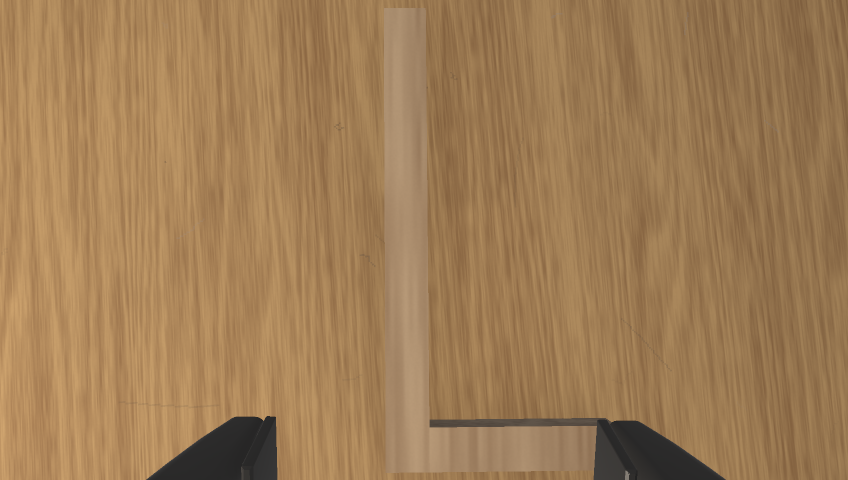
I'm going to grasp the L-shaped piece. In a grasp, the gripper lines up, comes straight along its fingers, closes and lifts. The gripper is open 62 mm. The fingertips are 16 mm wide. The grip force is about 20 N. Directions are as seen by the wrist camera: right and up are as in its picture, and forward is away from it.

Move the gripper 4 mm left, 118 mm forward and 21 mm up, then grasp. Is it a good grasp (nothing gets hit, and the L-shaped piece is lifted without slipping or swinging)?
Yes.
